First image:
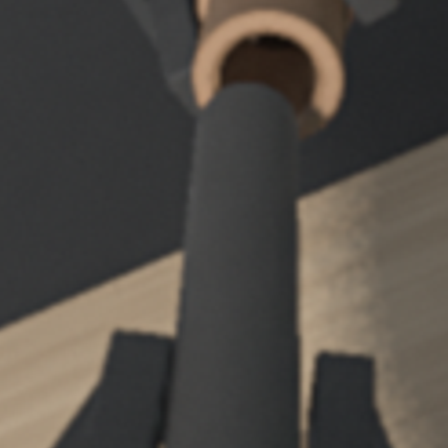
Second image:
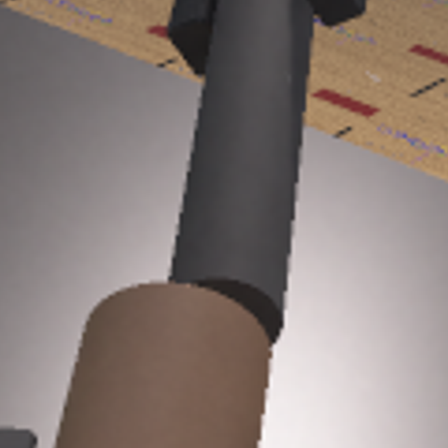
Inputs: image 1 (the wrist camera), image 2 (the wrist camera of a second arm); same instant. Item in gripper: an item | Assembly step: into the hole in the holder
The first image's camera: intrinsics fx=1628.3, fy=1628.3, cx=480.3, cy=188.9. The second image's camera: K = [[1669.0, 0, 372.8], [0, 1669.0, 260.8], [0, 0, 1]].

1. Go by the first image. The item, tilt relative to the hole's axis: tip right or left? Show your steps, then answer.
Tip at (247, 128)
50 mm back along its center line: (238, 329)
If it were straight, that would be at (223, 327)
The difference has a component of 14.9 px right
At about 9.34 px/mm, that's 14.9 / 9.34 = 1.6 mm
Its back end leans asin(1.6 / 50) = 2° that way, so its tip points left
Answer: left

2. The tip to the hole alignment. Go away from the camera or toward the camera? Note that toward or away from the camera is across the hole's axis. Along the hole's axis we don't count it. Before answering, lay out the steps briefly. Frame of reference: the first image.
The first image: tip at (247, 128), hole at (267, 81)
The second image: tip at (222, 321), hole at (178, 345)
Let g be the gap along the axis, d the offset away from the first image's camera, and s the offset to the right in the first image
s ≈ -2.0 mm
In the first image it looks 6.7 mm out along the axis: 0.41 g + 0.91 d + 0.01 s = 6.7
In the second image it looks 3.6 mm out along the axis: 0.75 g - 0.51 d - 0.42 s = 3.6
Solving: g = 6.7 mm, d = 4.4 mm
Answer: toward

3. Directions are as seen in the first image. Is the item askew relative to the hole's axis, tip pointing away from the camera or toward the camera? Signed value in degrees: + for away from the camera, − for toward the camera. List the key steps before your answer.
Tip at (247, 128)
50 mm back along its center line: (238, 329)
If it were straight, that would be at (223, 327)
The difference has a component of 0.8 px away from the camera
At about 7.83 px/mm, that's 0.8 / 7.83 = 0.1 mm
Its back end leans asin(0.1 / 50) = 0° that way
Answer: 0

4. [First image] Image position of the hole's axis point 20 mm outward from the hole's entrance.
(261, 144)

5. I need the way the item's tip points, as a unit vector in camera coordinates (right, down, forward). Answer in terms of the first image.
[-0.11, -0.47, 0.88]

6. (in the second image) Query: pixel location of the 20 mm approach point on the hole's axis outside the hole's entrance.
(203, 219)

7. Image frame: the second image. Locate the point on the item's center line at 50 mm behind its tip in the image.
(260, 52)

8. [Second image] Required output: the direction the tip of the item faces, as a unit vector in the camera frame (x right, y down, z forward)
[-0.04, 0.69, -0.72]

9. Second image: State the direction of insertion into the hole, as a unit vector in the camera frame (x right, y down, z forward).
[-0.06, 0.70, -0.71]

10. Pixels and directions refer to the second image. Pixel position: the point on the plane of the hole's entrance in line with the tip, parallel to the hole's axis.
(214, 365)

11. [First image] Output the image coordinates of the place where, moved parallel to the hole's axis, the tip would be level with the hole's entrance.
(250, 108)

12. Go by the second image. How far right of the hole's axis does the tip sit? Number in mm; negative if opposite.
4.3

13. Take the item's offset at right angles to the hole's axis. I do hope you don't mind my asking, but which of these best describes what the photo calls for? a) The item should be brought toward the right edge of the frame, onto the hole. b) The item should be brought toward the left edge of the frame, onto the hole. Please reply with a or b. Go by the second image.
b
